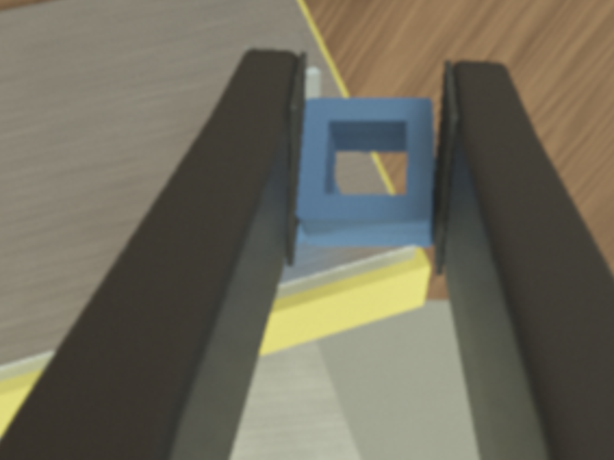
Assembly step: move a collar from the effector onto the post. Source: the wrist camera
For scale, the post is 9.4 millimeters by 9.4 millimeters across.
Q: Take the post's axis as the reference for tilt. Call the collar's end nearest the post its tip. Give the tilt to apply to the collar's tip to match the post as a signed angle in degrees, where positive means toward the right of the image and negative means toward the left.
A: -8°

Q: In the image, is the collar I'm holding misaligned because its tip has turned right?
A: Yes
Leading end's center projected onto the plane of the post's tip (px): x=370, y=200

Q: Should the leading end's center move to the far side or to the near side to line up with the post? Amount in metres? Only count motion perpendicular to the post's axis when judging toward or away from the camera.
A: Far side, 0.027 m
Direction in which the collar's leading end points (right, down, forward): [0.09, 0.51, 0.86]
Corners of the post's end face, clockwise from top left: x=251, y=43, x=299, y=32, x=315, y=67, x=266, y=79
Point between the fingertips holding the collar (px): x=371, y=131
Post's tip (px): x=282, y=55
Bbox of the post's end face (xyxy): [251, 32, 315, 79]
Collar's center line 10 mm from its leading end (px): x=366, y=157
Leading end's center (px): x=372, y=187

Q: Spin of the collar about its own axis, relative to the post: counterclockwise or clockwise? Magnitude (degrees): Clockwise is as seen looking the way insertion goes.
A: Clockwise, 23°

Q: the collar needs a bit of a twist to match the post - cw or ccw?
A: ccw

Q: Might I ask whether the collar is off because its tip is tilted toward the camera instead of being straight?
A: No

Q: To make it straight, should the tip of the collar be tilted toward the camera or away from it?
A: The tip should be tilted 14° toward the camera.
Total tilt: 16°
